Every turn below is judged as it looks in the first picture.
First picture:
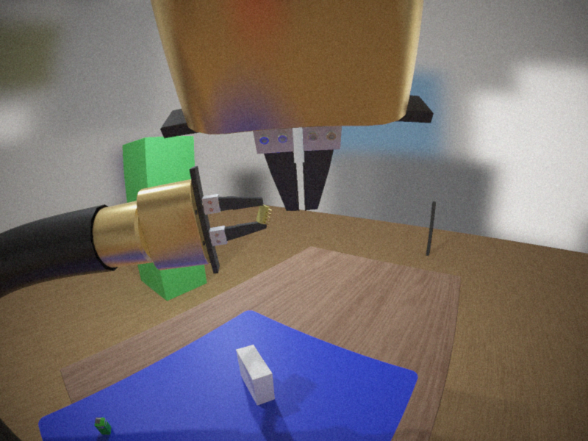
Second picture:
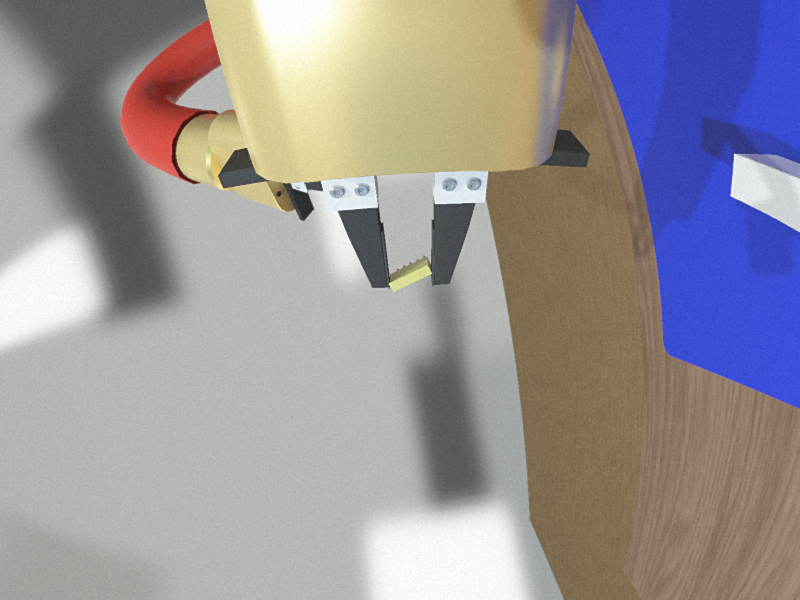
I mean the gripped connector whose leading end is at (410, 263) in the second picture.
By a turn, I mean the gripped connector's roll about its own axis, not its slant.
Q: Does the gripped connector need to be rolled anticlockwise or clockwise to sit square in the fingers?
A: Anticlockwise

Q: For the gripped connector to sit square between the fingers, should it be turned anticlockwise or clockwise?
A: Anticlockwise
